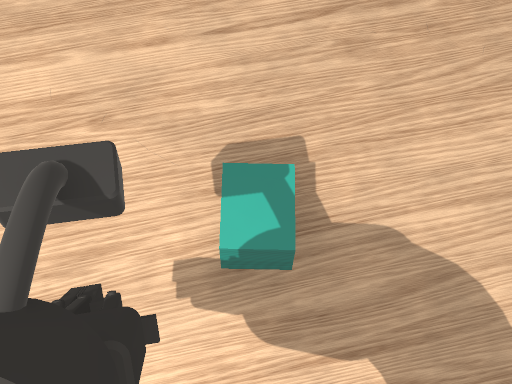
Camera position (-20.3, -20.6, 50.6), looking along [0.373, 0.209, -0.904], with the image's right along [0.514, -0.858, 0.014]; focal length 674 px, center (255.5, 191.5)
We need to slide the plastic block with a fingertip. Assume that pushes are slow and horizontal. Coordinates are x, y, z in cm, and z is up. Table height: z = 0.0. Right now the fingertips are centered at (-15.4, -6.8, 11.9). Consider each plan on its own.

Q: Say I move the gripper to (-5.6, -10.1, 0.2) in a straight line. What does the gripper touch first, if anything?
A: The plastic block

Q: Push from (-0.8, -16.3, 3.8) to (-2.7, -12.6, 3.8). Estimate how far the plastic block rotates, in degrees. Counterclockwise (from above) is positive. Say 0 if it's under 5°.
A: -16

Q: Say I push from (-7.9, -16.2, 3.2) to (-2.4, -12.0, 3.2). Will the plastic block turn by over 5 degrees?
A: Yes

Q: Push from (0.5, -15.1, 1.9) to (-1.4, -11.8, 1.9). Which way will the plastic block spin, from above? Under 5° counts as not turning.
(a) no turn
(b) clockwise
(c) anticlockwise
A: a

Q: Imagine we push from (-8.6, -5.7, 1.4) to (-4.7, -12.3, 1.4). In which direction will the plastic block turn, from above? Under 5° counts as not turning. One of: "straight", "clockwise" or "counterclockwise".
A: counterclockwise

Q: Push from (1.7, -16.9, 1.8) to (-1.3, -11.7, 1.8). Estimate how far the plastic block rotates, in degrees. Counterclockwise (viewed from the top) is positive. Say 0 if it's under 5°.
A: 0
